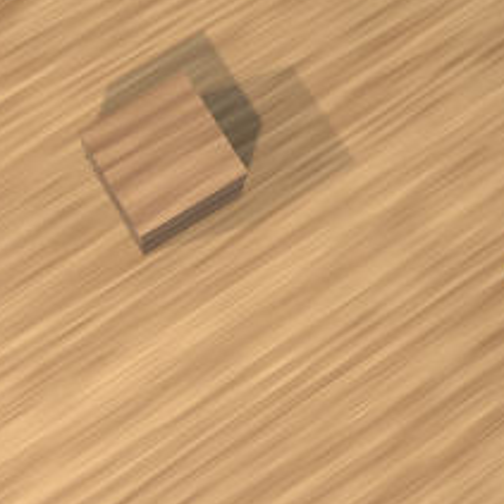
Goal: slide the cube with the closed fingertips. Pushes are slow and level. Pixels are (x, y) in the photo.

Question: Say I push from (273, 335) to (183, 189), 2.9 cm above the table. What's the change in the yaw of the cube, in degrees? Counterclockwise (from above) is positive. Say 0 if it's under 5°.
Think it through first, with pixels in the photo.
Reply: In the photo, it goes mostly up.
The center of mass is at (162, 164). Projected to the push's height, it's at (162, 156).
The push's line passes through the center of mass.
Pushing up, through the center of mass, slides it with almost no turn.
Answer: 0
